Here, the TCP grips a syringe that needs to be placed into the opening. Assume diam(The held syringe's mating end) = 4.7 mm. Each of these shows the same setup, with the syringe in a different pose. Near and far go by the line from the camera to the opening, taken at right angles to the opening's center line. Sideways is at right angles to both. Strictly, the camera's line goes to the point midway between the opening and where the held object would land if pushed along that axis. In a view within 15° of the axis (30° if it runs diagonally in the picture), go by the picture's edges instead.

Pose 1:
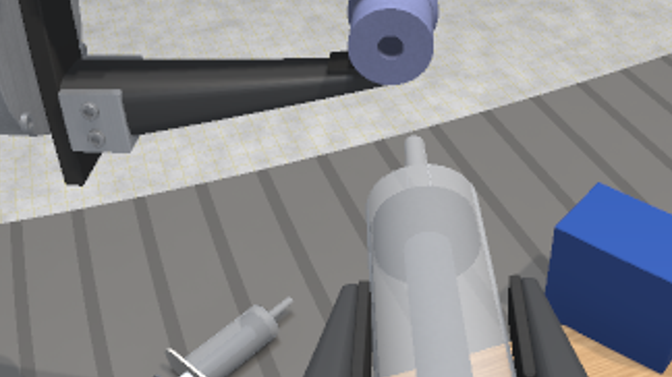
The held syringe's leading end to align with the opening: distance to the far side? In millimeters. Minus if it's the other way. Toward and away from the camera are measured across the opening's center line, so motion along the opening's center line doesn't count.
-7
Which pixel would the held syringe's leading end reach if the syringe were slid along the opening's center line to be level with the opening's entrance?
(414, 77)

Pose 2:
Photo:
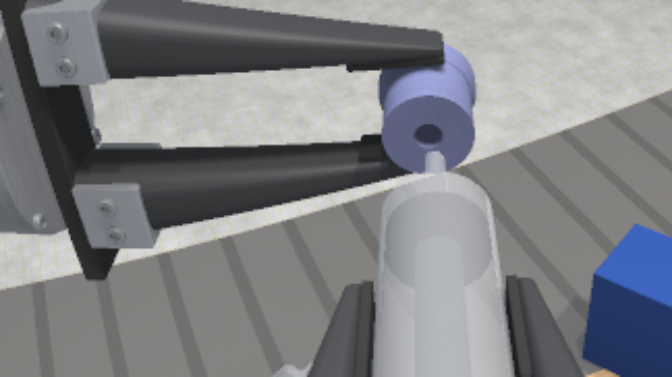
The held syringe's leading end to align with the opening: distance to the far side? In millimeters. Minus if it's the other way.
-1
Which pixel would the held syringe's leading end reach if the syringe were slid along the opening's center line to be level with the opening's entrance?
(434, 141)

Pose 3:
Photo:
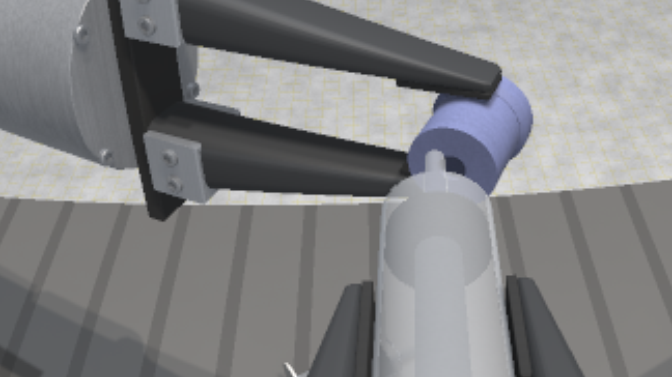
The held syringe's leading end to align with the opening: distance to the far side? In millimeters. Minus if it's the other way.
2
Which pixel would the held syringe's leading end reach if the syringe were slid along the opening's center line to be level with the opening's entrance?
(439, 151)

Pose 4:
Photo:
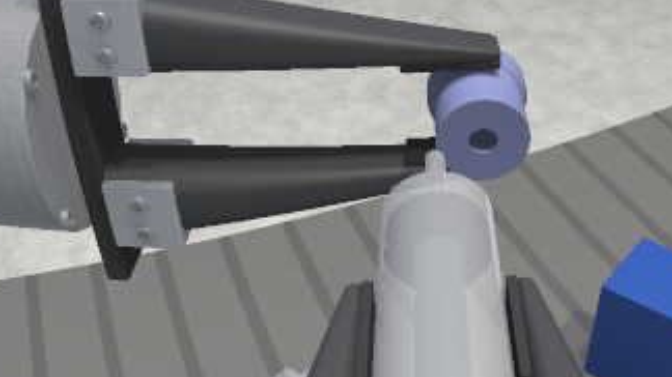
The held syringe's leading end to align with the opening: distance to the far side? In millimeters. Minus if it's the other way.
-1
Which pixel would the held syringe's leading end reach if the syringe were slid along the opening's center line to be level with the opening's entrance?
(434, 150)

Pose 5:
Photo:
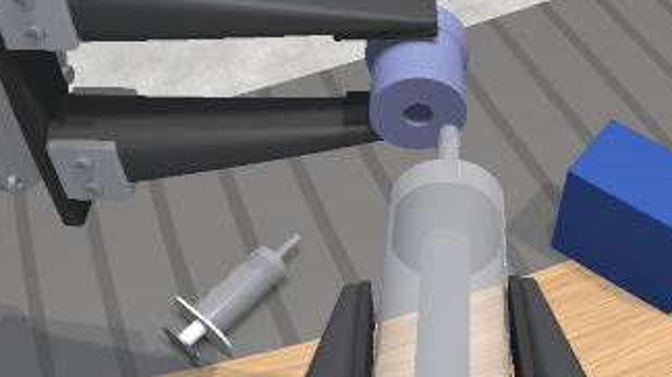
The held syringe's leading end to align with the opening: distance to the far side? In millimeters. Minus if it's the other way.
-3
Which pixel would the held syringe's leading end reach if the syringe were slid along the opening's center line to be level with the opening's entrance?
(448, 123)

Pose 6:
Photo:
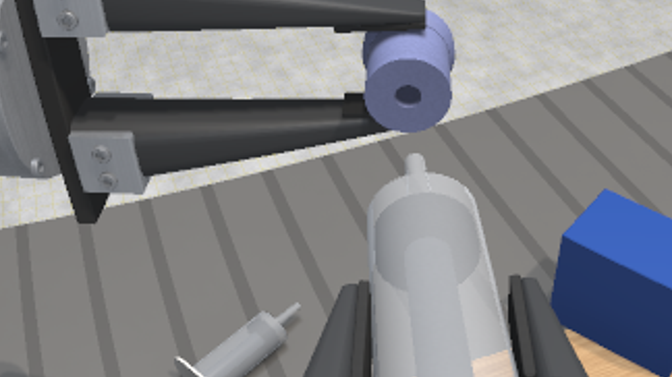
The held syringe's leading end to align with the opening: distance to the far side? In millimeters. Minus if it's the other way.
-3
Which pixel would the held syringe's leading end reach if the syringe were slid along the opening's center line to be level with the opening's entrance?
(414, 107)

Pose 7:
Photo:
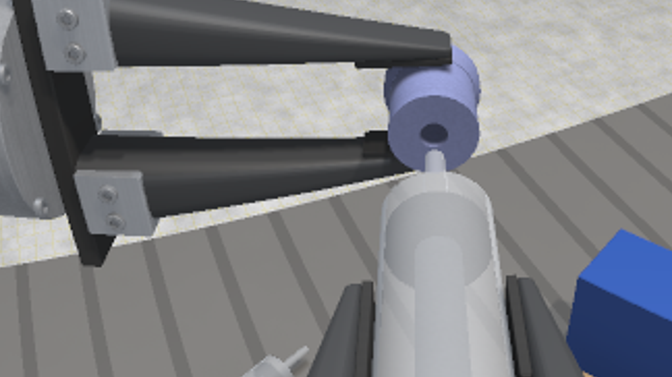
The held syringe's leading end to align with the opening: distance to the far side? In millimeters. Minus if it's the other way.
0
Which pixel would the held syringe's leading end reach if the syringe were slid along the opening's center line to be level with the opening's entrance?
(433, 135)

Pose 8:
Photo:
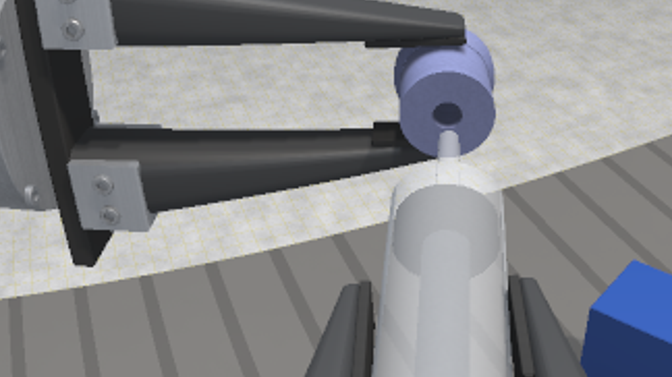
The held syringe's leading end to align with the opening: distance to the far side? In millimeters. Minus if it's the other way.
-3
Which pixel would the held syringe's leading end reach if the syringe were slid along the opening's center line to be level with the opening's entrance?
(448, 131)
